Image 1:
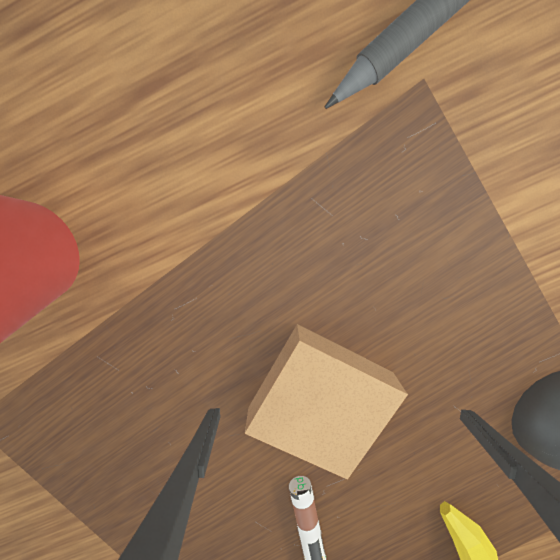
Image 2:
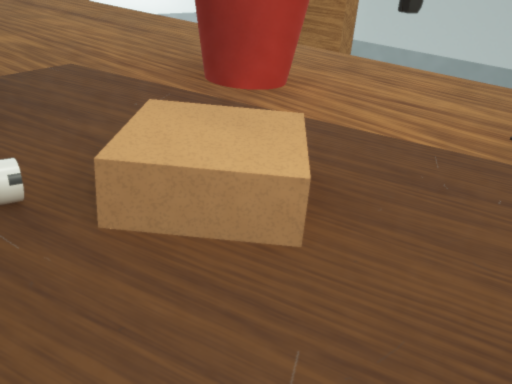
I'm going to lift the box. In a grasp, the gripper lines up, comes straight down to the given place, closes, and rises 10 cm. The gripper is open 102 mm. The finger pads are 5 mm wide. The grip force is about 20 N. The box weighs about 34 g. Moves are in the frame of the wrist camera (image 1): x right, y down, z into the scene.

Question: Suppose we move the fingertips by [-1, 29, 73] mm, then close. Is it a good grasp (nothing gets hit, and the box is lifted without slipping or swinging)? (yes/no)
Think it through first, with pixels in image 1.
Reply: Open fingertips: [239, 410] and [394, 411]
Their height above the table: 14 mm
Way in: clear.
The fingers overlap it by 12 mm from their tips.
Width at the pads: 85 mm
Once gripped, the pads press on it about 25° from head-on.
Weight: about 34 g
Center of mass: [322, 401], 7 mm horizontally from the middle of where it's gripped
The pads can hold that.
Answer: yes

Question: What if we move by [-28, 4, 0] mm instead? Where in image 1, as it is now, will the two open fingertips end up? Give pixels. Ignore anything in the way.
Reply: [155, 422] and [394, 424]

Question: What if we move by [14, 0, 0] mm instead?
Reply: [252, 412] and [491, 413]

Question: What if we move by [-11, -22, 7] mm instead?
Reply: [198, 356] and [425, 357]

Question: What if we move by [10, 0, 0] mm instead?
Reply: [242, 412] and [482, 413]

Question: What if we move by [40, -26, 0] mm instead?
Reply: [314, 352] and [553, 353]

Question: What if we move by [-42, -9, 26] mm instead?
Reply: [147, 373] and [349, 374]
